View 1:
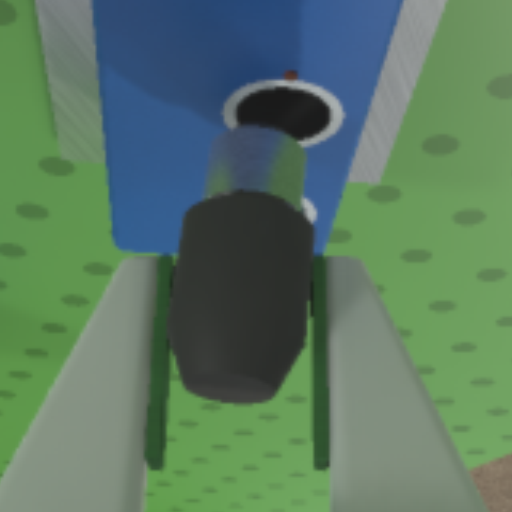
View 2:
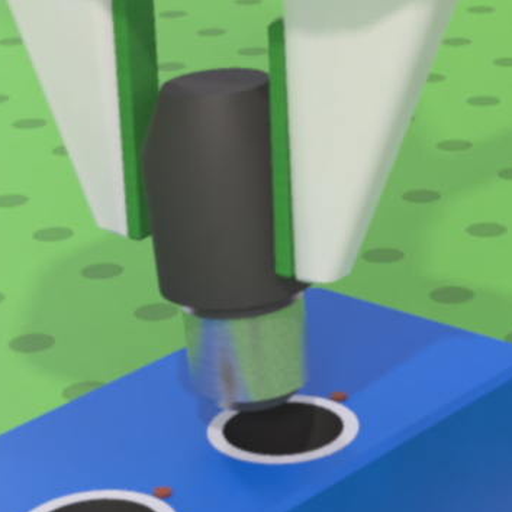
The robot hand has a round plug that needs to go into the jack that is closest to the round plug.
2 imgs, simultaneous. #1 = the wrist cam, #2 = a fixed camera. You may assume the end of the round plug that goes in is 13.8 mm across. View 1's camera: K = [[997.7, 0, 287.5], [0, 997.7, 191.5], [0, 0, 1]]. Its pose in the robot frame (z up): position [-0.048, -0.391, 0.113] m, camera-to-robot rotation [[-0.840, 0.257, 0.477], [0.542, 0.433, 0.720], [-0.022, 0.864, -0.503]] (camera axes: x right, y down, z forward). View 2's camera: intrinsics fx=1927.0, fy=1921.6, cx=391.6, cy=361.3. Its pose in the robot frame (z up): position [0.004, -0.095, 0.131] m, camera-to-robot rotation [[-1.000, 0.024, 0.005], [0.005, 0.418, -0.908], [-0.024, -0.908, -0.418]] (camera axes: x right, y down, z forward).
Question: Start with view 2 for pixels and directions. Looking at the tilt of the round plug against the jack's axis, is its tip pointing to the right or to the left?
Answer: right
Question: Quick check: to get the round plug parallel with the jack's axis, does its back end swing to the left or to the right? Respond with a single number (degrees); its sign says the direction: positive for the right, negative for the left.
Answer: 3.3
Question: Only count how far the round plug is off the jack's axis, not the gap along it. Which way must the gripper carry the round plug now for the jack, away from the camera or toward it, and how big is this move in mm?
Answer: Toward the camera, 1.3 mm.
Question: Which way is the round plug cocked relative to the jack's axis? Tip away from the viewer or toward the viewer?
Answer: toward
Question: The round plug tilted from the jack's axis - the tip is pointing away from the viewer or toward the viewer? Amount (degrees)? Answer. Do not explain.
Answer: 2.0° toward
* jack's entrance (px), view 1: (283, 115)
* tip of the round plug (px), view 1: (259, 141)
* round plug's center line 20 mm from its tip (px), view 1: (244, 268)
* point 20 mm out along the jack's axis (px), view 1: (279, 238)
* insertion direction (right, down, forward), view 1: [0.02, -0.86, 0.50]
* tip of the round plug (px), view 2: (253, 393)
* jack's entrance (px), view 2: (283, 428)
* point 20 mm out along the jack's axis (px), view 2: (274, 266)
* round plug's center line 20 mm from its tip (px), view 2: (233, 228)
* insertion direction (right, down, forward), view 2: [0.02, 0.91, 0.42]
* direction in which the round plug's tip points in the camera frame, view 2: [0.08, 0.92, 0.39]
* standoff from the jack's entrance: 4.0 mm
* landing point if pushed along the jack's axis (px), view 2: (255, 424)
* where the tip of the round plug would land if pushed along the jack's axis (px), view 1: (260, 118)
